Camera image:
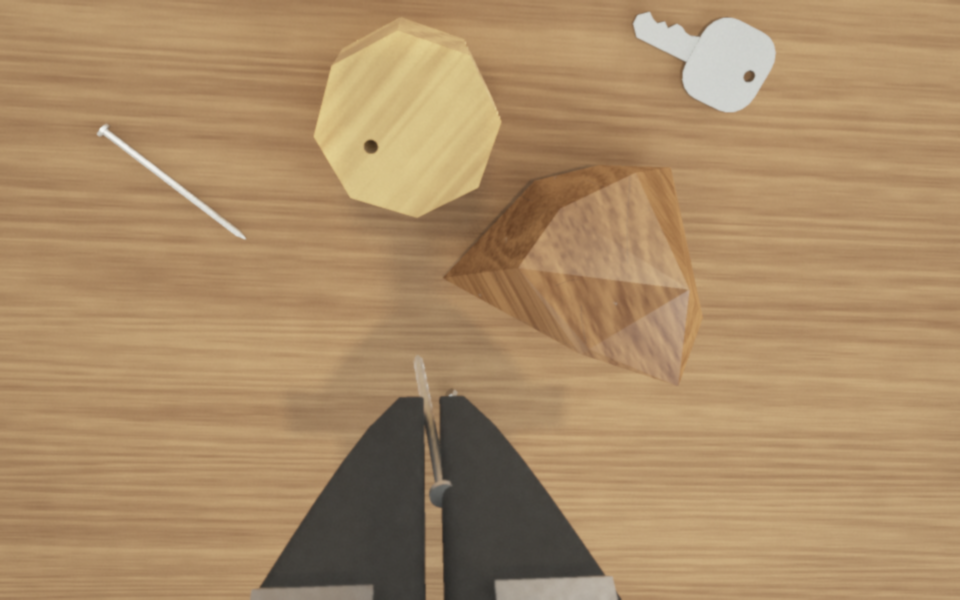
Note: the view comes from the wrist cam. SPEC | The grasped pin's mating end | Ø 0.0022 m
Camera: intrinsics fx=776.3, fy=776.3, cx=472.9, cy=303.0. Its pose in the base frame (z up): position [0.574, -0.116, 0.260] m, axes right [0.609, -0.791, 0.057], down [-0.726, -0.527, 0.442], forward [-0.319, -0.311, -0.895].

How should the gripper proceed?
Tilt the grasped pin's back end 4 degrees left and 6 degrees farther from the camera, pivoting on its tip. Move the grasped pin 17.3 mm left and 30.1 mm closer to the camera. Then push it straight in.
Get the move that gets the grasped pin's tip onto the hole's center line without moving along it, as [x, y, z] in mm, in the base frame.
[17.6, 29.9, 0.0]
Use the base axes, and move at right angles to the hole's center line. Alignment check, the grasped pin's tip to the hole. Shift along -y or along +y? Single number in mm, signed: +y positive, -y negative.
29.9
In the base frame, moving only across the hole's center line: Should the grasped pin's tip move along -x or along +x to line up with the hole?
+x
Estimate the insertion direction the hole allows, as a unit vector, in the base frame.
[0.00, 0.00, -1.00]
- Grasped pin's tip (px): (417, 355)
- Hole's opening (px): (370, 146)
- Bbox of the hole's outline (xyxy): [363, 139, 378, 154]
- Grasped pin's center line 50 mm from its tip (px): (439, 474)
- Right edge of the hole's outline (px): (378, 147)
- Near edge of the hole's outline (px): (371, 139)
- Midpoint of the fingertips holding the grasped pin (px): (431, 414)
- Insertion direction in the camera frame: [-0.06, -0.44, 0.90]
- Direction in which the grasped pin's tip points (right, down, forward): [-0.15, -0.36, 0.92]
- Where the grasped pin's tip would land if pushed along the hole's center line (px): (418, 248)
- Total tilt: 7 degrees
